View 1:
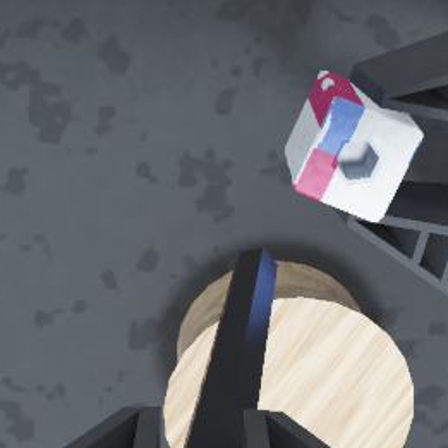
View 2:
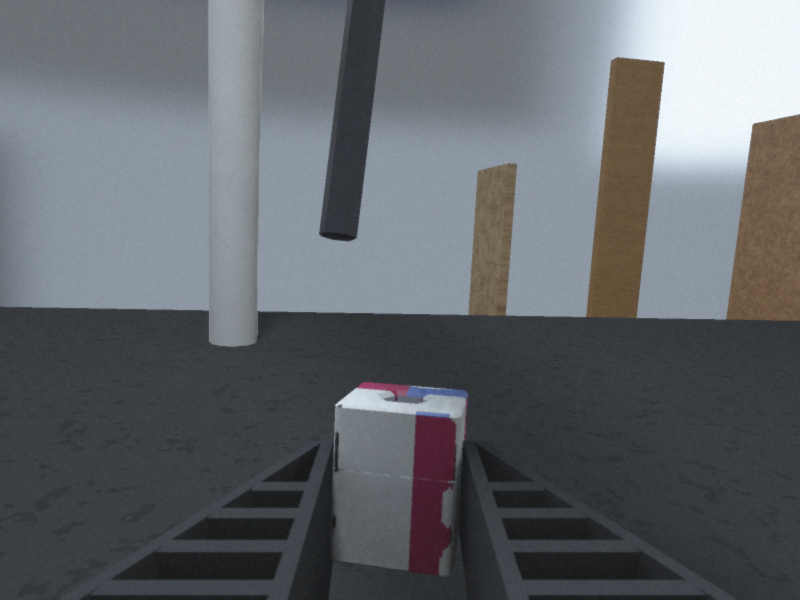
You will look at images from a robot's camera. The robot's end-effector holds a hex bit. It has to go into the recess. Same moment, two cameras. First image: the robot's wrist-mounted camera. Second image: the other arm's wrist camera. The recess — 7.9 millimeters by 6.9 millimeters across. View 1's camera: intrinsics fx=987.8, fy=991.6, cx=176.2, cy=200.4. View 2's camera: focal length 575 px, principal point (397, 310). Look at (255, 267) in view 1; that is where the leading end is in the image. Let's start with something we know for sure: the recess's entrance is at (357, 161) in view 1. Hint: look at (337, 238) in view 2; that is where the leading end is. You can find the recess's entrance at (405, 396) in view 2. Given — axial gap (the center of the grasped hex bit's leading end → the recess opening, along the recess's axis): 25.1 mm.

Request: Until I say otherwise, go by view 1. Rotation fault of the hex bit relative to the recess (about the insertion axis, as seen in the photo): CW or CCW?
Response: CCW
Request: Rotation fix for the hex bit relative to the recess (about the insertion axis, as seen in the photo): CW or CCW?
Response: CW
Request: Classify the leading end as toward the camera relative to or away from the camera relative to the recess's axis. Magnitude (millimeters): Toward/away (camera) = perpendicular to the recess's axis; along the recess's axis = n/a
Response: Away, 4 mm
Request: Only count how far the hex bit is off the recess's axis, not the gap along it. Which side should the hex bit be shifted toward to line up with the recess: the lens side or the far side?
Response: the lens side
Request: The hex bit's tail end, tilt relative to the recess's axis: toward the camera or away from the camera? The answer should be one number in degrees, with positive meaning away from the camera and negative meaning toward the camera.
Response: -7
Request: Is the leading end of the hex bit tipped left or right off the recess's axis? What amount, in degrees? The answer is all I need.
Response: Right, 4°
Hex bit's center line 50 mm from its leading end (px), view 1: (226, 404)
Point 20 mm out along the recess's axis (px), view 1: (375, 198)
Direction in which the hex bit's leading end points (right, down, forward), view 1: [0.14, -0.23, 0.96]
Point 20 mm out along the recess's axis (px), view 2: (411, 270)
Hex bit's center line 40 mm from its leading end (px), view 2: (363, 26)
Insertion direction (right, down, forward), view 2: [-0.04, 1.00, 0.08]
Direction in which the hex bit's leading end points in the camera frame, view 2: [-0.12, 0.99, -0.04]
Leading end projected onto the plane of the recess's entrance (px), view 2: (332, 373)
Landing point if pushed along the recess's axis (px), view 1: (249, 213)
